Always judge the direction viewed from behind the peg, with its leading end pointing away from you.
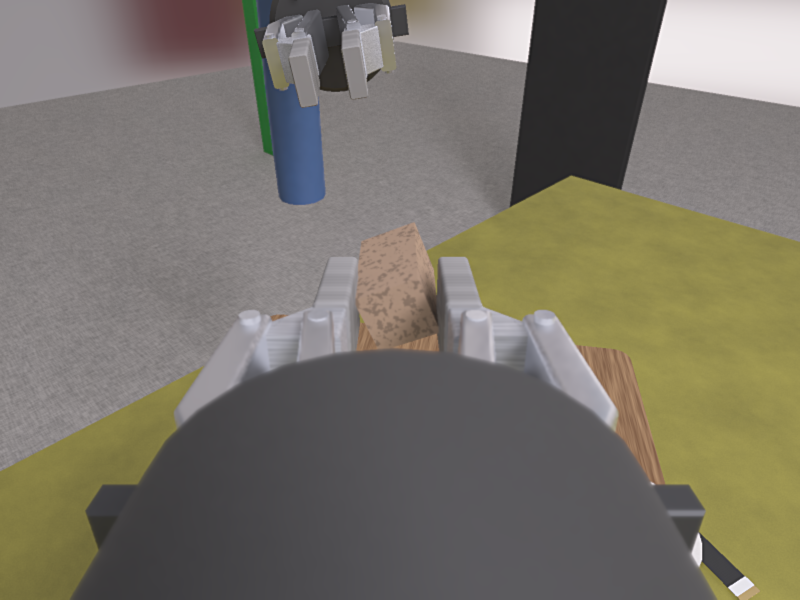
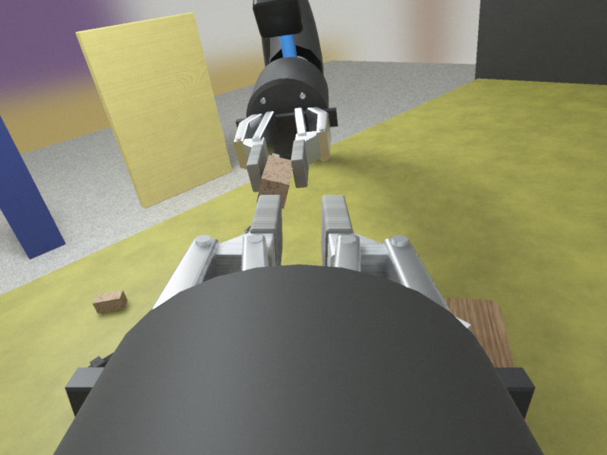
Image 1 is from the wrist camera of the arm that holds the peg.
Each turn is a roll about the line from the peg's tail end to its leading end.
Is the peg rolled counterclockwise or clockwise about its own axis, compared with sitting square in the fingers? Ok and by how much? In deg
counterclockwise, 21°
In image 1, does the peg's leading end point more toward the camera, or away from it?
away
